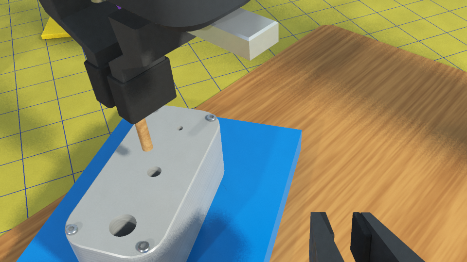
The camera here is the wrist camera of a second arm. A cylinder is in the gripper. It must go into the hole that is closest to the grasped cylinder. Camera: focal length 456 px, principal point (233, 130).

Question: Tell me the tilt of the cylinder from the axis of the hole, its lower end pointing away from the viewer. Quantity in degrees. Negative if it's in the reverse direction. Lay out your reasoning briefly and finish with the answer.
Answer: If it were straight, the cylinder would be seen about 48° from end-on
It's seen about 50° from end-on
Its upper end leans 50 - 48 = 2° away from the viewer, so its lower end points toward the viewer
Final answer: -2

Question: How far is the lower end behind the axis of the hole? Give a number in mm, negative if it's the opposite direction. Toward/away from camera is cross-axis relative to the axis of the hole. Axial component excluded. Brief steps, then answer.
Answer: Lower end at (147, 147), hole at (154, 171)
Gap along the axis ≈ 13.2 mm
Pushed straight in, it lands at (153, 170)
Its miss has a component of 1.5 px away from the viewer
Scale that way ≈ 1.65 px/mm
Offset = 1.5 / 1.65 = 0.9 mm
Final answer: 0.9
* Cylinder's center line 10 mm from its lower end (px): (142, 129)
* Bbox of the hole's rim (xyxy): [146, 166, 161, 176]
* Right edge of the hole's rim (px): (161, 169)
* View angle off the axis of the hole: 45 degrees
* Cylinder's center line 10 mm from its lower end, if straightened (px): (143, 129)
